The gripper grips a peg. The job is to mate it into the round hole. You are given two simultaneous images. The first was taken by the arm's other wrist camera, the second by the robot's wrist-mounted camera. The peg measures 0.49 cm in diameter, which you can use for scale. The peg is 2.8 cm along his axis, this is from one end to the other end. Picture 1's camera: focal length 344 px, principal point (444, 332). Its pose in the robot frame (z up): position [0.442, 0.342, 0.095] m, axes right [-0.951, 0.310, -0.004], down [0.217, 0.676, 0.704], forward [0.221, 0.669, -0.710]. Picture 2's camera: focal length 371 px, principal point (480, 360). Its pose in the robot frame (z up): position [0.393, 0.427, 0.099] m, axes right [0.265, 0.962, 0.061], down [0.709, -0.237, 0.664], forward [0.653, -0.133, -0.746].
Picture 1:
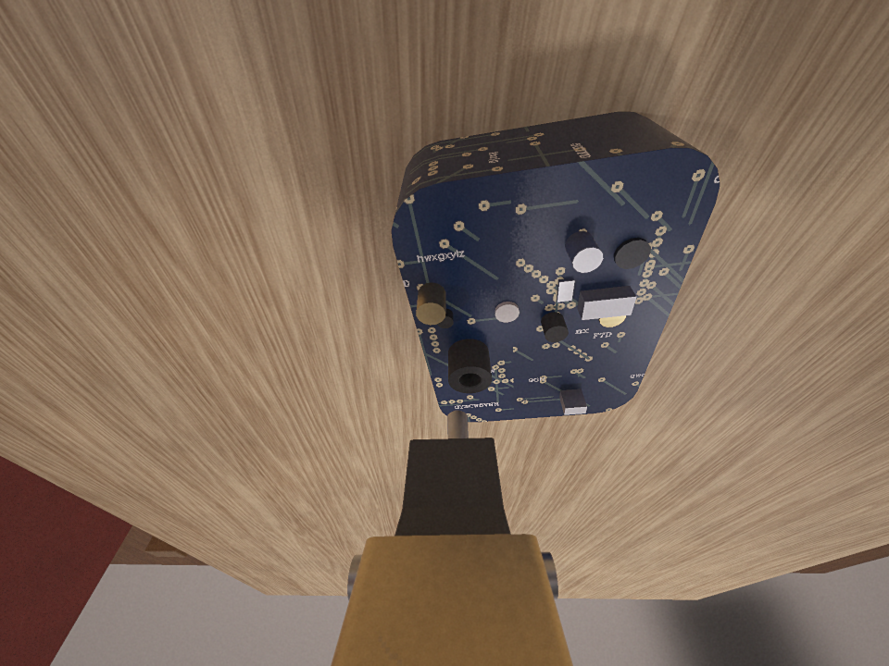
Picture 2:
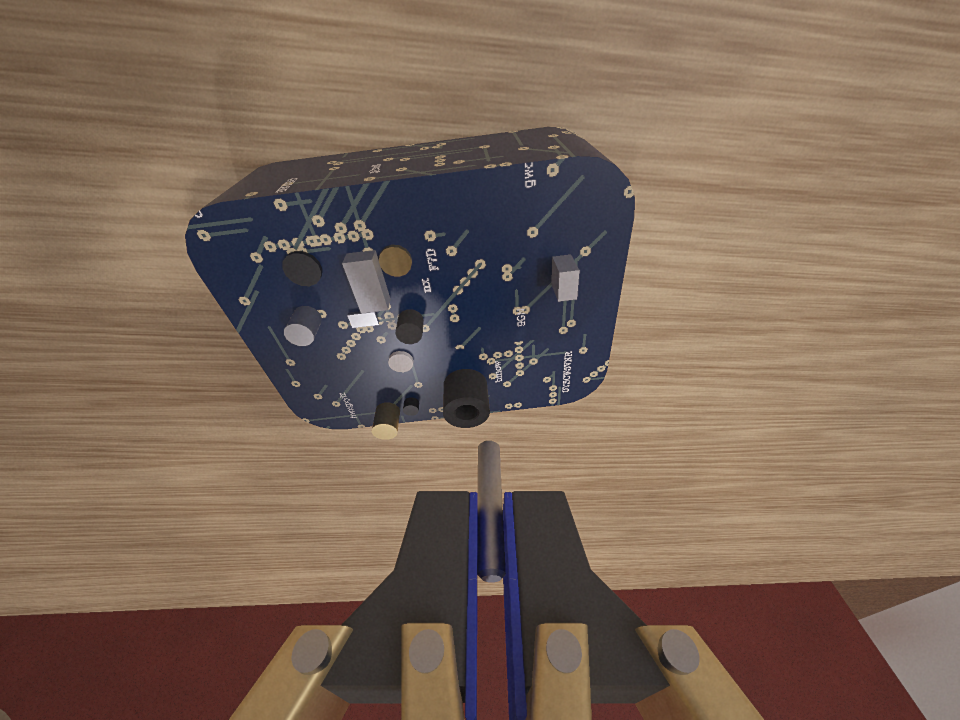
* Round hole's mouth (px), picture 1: (470, 380)
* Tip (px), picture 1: (457, 414)
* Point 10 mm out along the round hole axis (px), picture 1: (472, 415)
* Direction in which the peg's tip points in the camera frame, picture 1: [0.00, -0.66, 0.75]
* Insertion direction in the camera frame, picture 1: [0.00, -0.70, 0.71]
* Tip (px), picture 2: (488, 444)
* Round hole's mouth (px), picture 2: (466, 413)
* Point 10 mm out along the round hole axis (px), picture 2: (468, 449)
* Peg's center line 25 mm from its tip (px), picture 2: (491, 562)
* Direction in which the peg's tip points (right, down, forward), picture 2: [0.00, -0.66, 0.75]
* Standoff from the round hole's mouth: 6.6 mm
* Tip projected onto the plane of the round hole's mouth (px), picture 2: (486, 421)
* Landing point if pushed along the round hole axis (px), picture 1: (456, 392)
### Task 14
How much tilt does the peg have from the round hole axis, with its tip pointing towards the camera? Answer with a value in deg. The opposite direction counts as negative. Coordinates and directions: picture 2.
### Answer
-1
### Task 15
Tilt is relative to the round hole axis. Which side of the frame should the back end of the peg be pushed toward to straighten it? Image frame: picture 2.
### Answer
Right
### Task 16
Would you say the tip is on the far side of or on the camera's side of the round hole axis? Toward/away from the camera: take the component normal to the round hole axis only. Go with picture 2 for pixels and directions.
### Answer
Far side
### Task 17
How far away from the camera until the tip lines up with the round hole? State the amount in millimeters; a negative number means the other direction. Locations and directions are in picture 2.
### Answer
-3.6
